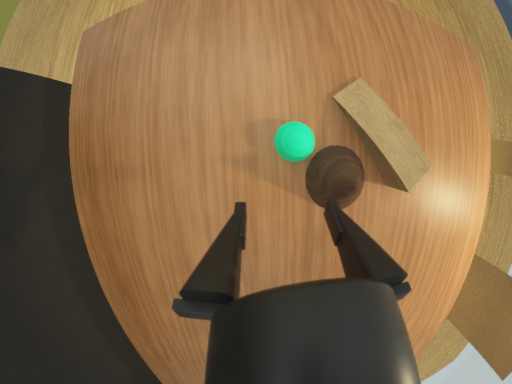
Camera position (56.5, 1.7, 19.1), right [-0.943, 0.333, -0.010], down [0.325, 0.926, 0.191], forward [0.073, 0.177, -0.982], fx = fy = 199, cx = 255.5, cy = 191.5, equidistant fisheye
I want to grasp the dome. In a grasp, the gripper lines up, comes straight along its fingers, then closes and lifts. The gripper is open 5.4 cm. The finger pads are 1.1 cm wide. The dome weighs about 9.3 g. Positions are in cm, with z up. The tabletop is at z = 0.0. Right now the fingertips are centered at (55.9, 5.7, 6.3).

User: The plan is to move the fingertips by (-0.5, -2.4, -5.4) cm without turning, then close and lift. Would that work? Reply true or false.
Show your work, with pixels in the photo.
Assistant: Open fingertips: (245, 167) and (304, 167)
Their height above the table: 1.0 cm
Way in: clear.
Between the pads: nothing. They close 0.4 cm short of it.
Answer: false

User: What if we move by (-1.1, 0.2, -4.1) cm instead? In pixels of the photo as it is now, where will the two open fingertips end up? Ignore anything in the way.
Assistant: (262, 194) and (322, 193)

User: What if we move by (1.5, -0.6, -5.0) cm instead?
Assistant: (232, 192) and (291, 191)

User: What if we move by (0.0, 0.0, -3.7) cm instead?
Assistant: (249, 197) and (311, 196)

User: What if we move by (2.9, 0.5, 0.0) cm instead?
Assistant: (209, 228) and (287, 227)

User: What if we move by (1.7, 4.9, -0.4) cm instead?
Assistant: (248, 271) and (316, 268)

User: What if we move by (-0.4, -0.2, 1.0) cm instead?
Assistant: (250, 208) and (333, 206)

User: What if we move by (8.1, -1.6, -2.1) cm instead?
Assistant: (153, 214) and (212, 215)

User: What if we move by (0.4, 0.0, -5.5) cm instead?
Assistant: (246, 194) and (302, 193)
